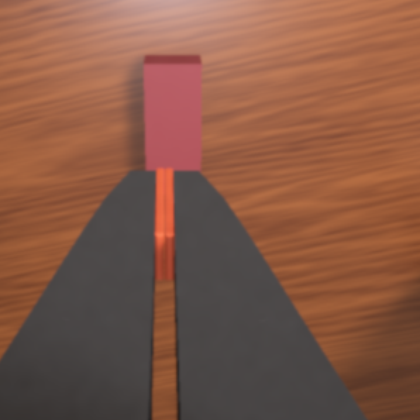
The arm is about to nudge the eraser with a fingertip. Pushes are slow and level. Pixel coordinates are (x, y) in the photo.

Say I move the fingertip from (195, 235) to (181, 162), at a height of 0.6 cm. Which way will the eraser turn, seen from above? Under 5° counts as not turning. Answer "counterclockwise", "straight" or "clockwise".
straight
